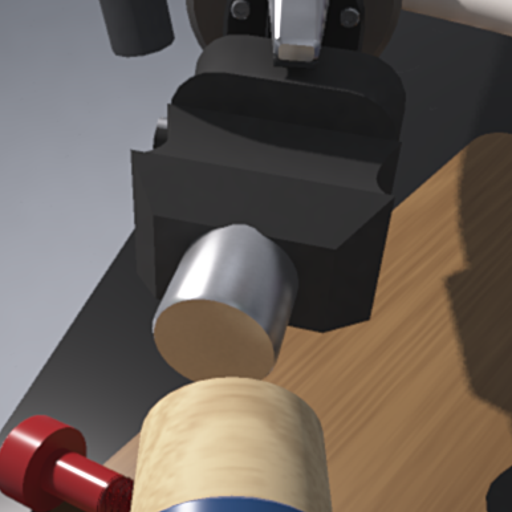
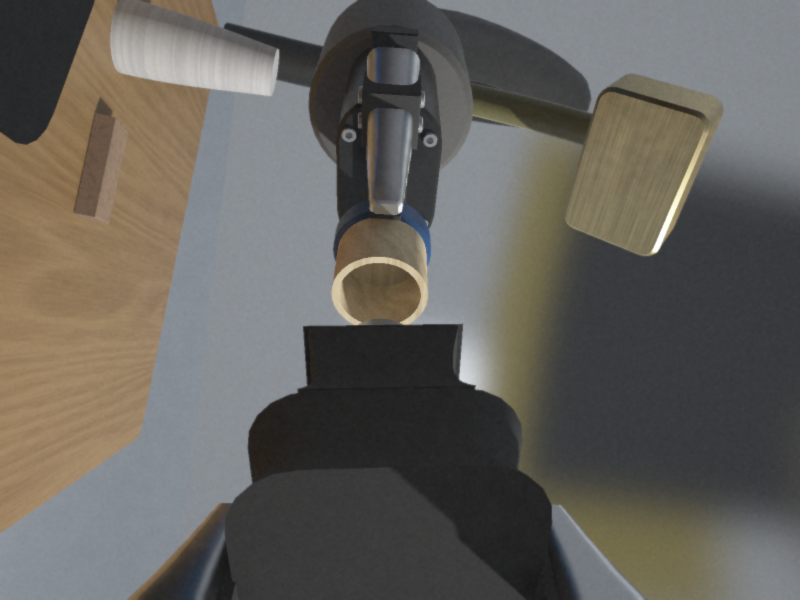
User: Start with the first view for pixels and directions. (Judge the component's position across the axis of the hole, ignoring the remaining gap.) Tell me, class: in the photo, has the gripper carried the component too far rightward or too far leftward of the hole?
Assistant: It has carried it too far leftward.

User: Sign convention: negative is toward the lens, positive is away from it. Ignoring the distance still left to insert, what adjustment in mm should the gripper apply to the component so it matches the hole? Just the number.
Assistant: 0.8

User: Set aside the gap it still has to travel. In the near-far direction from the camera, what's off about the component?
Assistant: It's too near the camera.

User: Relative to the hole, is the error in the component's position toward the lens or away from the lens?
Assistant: Toward the lens

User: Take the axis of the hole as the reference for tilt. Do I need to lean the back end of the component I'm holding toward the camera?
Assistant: No.

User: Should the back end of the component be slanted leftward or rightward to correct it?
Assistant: It should be slanted leftward.

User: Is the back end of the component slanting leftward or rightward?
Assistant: It slants rightward.
